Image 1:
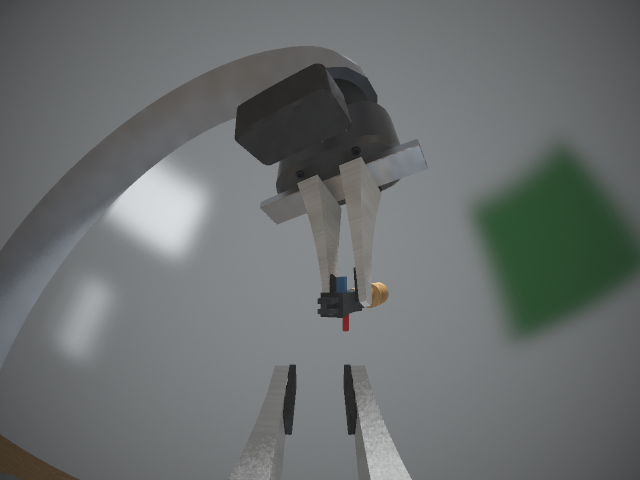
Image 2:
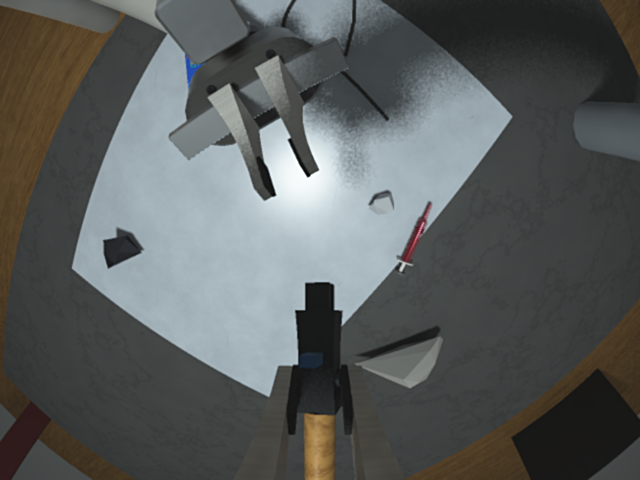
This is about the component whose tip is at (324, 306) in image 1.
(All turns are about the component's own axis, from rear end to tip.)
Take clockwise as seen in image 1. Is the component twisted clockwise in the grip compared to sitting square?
Yes

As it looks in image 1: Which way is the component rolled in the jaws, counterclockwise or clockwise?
Clockwise

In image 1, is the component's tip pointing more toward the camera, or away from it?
Toward

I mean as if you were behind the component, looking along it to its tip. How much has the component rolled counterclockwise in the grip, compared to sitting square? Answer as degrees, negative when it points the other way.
14
